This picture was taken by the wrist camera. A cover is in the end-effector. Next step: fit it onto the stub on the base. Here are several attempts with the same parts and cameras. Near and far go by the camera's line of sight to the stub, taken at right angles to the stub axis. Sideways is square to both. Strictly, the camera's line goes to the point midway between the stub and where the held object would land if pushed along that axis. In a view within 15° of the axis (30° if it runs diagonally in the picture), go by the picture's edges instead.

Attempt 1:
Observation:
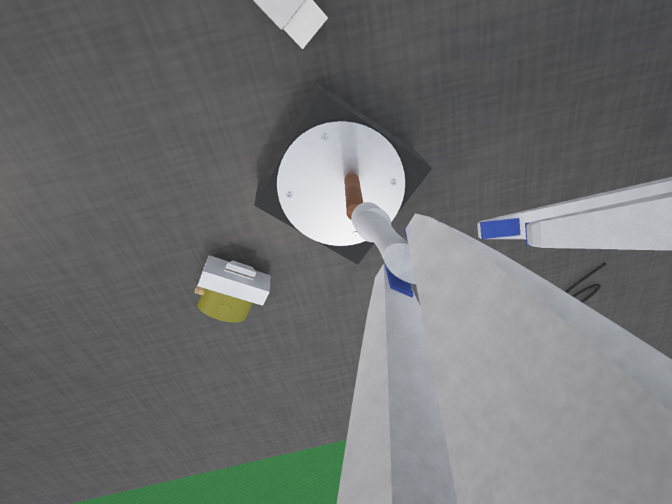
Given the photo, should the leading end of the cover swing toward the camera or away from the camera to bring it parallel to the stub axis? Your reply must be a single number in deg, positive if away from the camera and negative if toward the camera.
-9

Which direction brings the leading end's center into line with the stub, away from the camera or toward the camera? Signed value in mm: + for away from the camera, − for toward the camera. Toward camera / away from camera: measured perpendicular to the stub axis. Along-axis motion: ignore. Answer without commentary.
1.4

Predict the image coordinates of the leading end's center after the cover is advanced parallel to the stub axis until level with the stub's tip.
[365, 208]

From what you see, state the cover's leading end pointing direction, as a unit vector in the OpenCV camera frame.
[-0.11, -0.29, 0.95]

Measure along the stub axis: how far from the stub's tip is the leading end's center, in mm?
12.8 mm

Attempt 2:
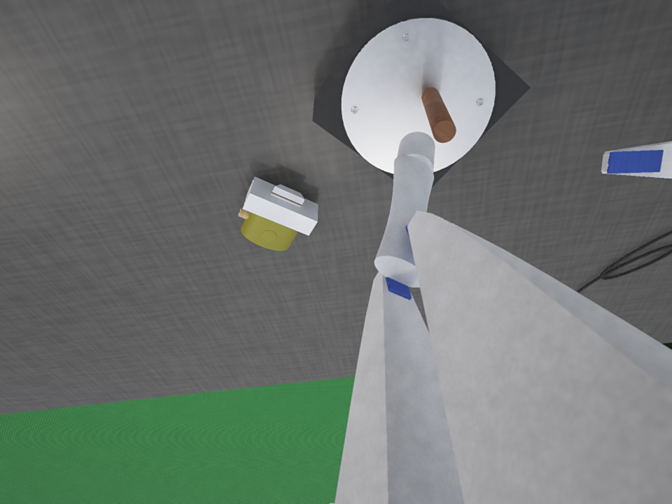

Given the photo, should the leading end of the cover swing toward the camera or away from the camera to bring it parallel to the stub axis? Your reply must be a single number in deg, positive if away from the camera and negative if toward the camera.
8

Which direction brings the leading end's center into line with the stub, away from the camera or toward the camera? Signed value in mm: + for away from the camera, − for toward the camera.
-0.5

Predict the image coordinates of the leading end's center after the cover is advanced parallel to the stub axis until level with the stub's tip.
[416, 143]

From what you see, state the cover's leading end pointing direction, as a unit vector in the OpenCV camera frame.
[0.21, -0.73, 0.65]

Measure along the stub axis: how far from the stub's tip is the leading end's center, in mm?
4.8 mm

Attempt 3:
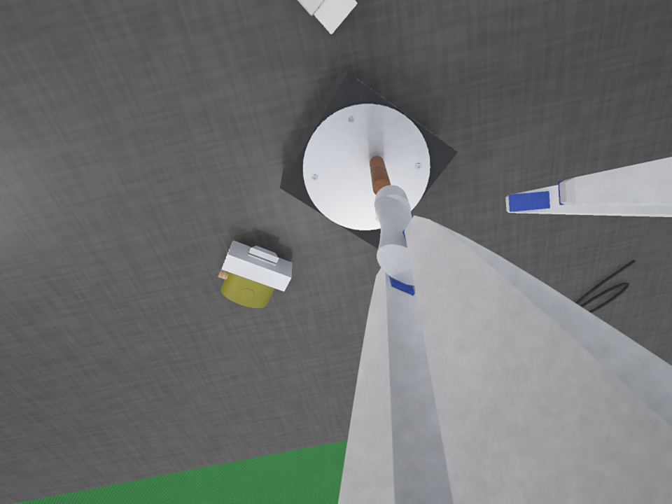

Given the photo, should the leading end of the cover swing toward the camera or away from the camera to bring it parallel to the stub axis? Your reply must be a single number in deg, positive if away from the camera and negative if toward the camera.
-2

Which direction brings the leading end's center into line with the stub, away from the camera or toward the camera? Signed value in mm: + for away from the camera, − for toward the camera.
-1.4

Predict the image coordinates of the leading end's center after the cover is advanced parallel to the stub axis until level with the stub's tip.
[387, 189]

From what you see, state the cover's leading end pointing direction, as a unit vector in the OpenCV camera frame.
[0.08, -0.41, 0.91]

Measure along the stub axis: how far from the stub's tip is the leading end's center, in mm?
19.2 mm

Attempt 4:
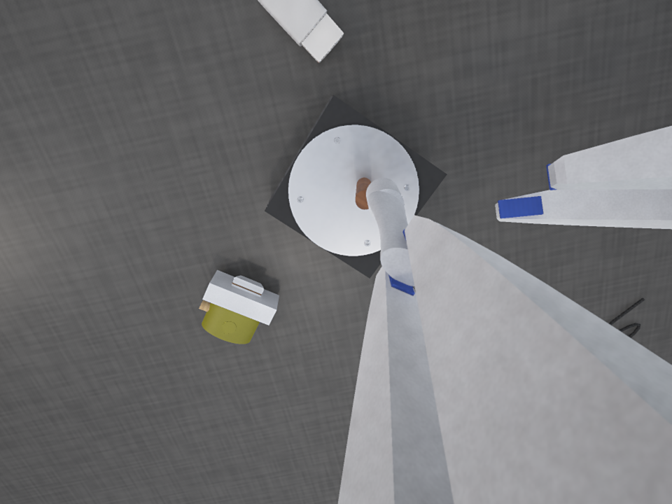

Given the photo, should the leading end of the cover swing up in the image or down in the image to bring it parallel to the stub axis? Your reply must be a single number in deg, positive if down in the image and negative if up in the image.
10

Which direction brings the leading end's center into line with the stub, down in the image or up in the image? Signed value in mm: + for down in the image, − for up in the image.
4.3

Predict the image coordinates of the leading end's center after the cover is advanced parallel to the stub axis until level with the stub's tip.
[381, 191]

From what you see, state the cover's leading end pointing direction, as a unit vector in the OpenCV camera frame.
[0.00, -0.46, 0.89]

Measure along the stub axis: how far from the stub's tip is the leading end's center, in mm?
Hard to tell from nearly end-on: about 0 to 15 mm. A side view would settle it.

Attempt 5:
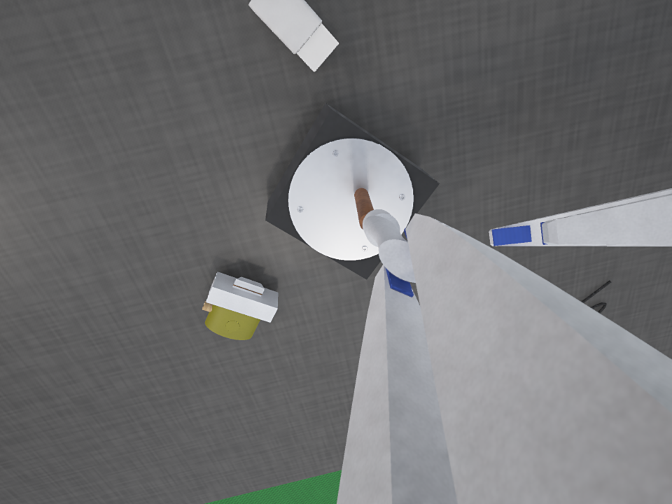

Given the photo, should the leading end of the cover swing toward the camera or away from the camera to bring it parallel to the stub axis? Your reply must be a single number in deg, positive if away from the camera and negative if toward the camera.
-9

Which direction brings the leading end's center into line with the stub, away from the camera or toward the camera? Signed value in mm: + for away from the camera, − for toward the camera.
2.8

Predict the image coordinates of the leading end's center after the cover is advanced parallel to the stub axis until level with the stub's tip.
[375, 215]

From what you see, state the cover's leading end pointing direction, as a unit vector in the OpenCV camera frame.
[-0.01, -0.23, 0.97]

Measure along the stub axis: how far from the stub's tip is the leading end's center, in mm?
15.1 mm

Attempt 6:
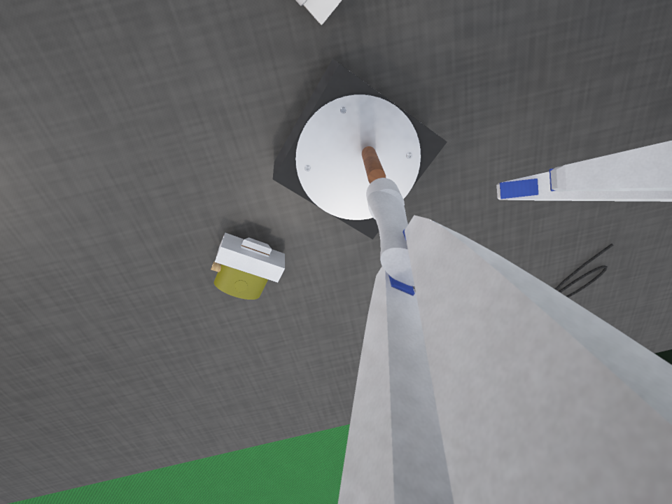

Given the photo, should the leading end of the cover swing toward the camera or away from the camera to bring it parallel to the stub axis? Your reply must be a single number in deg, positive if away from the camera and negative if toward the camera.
0

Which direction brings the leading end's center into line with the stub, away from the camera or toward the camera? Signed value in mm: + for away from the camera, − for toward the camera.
0.0

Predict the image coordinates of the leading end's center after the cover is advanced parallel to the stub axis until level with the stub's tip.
[377, 178]

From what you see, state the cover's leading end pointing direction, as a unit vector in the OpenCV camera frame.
[0.00, -0.46, 0.89]

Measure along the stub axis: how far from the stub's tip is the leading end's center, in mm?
26.1 mm

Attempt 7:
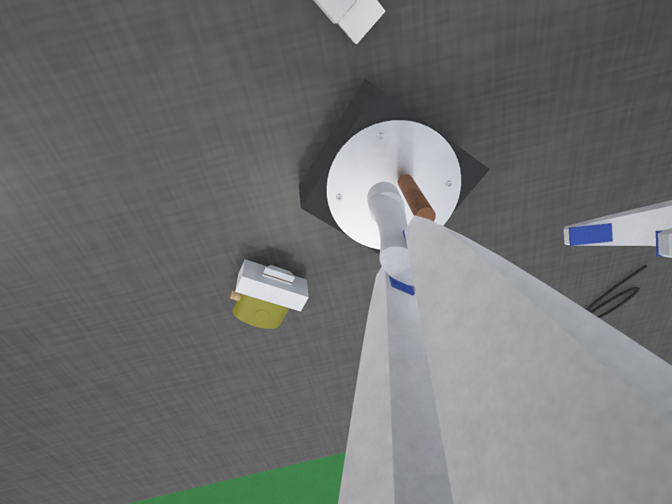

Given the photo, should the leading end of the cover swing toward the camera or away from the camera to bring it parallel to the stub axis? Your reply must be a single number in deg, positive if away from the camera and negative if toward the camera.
-2

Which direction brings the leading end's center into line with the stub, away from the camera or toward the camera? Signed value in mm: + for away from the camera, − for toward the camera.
19.0

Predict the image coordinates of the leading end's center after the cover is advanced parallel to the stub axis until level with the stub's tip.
[383, 197]

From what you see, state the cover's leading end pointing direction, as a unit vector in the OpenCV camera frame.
[0.01, -0.43, 0.90]

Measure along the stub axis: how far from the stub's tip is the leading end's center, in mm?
0.4 mm
